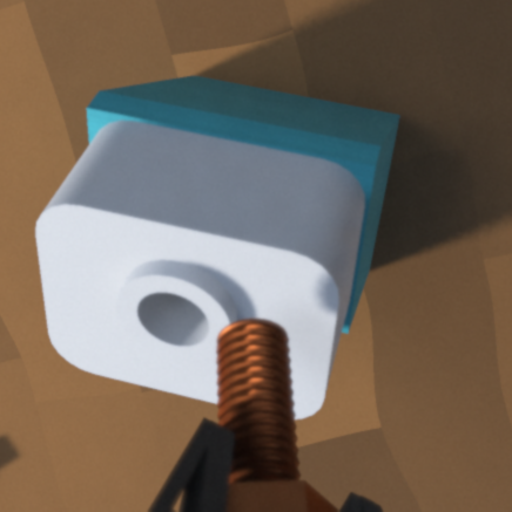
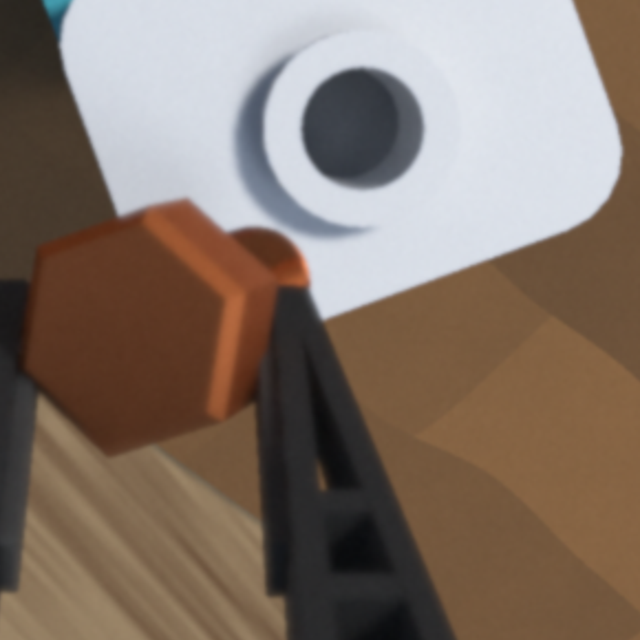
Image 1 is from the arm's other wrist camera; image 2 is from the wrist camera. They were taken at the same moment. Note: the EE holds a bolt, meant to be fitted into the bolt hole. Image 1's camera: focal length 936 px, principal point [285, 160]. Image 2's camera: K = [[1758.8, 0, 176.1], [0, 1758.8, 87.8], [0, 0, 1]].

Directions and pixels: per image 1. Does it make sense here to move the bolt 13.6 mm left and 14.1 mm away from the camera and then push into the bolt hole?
No. Tilt the bolt's rear end 19° left and 3° towards the camera, pivoting on its tip. Then make that move, and push it straight in.
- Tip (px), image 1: [252, 337]
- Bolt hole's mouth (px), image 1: [173, 319]
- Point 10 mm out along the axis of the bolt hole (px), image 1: [153, 361]
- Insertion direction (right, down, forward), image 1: [0.23, -0.59, 0.78]
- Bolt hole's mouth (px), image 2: [362, 128]
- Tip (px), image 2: [258, 280]
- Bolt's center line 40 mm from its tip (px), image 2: [125, 333]
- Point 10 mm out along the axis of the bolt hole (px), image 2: [374, 132]
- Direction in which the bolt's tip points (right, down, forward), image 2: [0.32, -0.01, 0.95]
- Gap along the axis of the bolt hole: 8.9 mm
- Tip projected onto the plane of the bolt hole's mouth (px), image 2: [253, 270]
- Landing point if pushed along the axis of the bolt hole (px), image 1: [265, 299]
